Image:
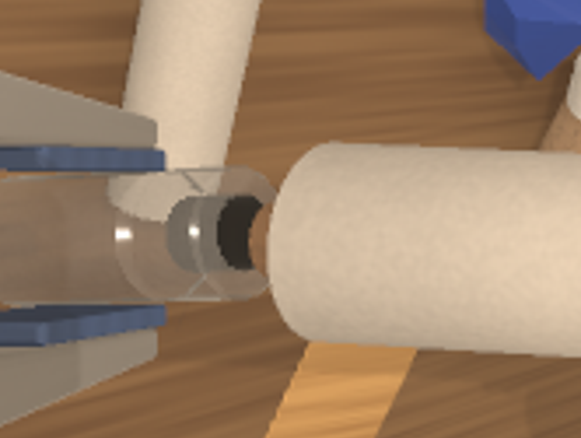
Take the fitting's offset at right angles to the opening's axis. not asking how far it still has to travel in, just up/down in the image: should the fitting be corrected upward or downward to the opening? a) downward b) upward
b

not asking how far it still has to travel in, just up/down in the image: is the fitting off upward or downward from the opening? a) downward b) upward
a

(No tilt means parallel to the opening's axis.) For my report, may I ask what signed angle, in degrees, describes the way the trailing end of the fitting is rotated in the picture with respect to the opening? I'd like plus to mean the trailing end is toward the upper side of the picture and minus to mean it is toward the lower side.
-5°

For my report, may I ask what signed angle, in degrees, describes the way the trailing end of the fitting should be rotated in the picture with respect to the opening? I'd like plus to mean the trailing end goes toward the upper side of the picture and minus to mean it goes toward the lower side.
+5°

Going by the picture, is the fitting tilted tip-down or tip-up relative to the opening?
tip-up

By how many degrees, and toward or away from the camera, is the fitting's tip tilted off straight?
3 degrees, toward the camera.

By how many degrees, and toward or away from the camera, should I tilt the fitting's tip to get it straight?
3 degrees, away from the camera.

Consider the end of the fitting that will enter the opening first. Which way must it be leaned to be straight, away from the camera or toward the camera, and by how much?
Away from the camera, 3°

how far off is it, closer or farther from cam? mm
closer, 8 mm

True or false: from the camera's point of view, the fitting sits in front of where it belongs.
True

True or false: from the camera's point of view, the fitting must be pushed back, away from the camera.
True
